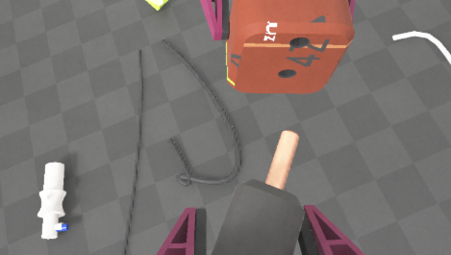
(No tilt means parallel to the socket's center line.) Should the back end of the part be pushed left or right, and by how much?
Right, 22°
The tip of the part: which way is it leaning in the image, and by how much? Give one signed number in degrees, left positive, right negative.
-22°
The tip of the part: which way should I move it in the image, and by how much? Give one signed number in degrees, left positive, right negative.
22°
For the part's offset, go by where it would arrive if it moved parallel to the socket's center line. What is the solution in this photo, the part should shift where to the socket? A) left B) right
B
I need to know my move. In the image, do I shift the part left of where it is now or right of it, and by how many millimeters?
Right of it, 4.4 mm
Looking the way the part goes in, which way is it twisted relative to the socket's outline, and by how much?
Counterclockwise, 4°
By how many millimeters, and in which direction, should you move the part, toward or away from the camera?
6.2 mm away from the camera
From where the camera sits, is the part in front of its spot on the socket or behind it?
in front
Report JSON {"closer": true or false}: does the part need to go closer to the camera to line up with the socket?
{"closer": false}
